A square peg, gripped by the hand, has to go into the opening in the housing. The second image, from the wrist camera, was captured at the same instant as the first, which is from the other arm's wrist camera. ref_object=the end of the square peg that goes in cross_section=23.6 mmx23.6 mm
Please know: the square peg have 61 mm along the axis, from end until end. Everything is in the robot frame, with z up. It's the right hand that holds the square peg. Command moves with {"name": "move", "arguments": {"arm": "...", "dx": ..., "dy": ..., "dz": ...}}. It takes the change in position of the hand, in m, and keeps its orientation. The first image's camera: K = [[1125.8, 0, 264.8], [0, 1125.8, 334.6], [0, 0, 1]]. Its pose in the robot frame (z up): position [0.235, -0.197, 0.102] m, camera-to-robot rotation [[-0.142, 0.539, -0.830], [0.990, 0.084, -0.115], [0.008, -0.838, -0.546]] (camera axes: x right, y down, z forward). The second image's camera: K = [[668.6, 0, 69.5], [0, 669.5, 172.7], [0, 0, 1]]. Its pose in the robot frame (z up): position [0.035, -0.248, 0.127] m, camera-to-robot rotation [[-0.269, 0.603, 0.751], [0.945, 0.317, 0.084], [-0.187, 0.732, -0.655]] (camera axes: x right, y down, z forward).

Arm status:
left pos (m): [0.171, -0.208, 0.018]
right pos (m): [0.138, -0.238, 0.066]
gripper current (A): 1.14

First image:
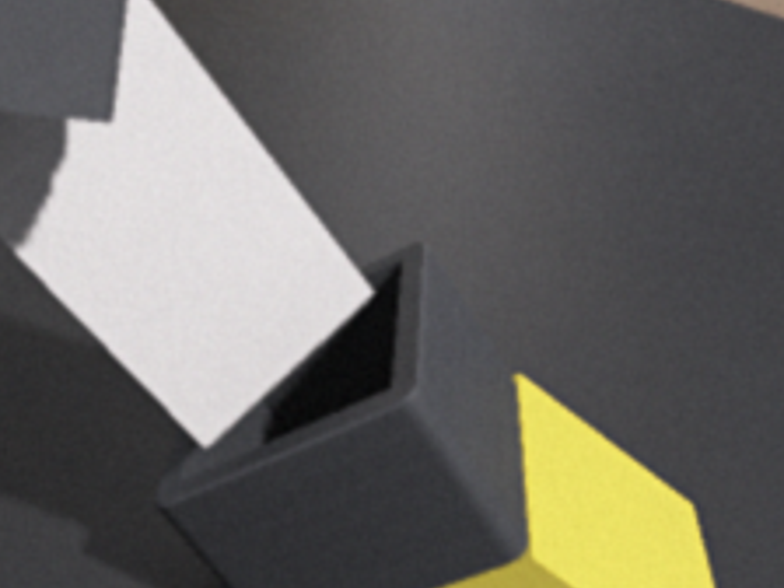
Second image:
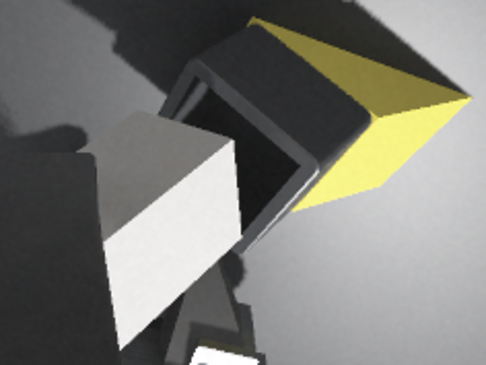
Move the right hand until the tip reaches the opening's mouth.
{"name": "move", "arguments": {"arm": "right", "dx": -0.001, "dy": 0.005, "dz": -0.004}}
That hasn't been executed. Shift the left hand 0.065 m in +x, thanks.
{"name": "move", "arguments": {"arm": "left", "dx": 0.065, "dy": 0.000, "dz": 0.000}}
